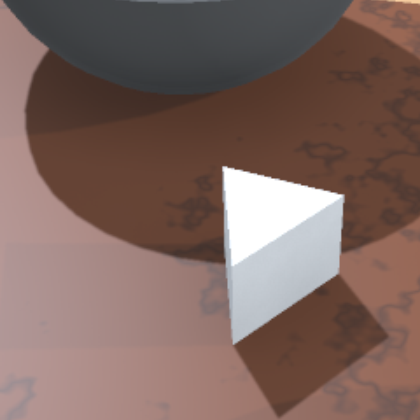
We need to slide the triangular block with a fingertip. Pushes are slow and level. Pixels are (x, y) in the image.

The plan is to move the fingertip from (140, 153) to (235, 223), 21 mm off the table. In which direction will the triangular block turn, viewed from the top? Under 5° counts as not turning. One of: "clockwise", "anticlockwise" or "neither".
clockwise
